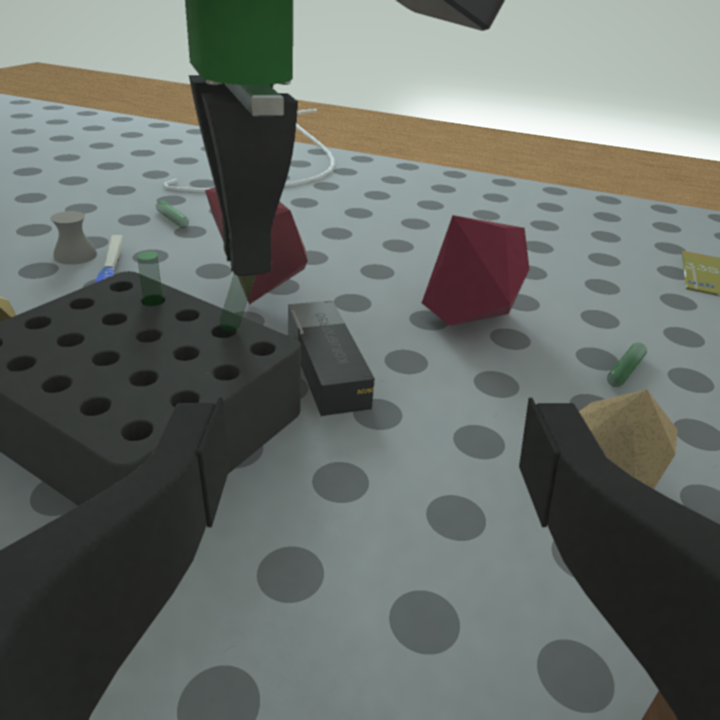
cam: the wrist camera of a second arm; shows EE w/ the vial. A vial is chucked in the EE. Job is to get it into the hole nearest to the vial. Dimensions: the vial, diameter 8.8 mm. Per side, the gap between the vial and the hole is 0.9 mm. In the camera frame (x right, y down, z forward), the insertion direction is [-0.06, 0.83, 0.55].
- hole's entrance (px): (223, 331)
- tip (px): (227, 330)
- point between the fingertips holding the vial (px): (247, 264)
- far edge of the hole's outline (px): (223, 325)
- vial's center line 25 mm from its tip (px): (243, 279)
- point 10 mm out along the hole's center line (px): (222, 311)
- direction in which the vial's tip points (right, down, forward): [-0.35, 0.84, 0.42]

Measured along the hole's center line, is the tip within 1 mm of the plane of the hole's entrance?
yes
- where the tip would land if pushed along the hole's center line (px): (227, 330)

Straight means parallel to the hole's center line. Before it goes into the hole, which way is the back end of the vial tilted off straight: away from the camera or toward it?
The back end is tilted 3° away from the camera.

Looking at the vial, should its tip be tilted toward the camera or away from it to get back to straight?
away

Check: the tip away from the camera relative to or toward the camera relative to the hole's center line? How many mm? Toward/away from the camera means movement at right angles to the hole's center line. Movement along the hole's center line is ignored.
away, 0.1 mm

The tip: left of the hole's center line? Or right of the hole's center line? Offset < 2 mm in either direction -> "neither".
neither

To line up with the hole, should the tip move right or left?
left
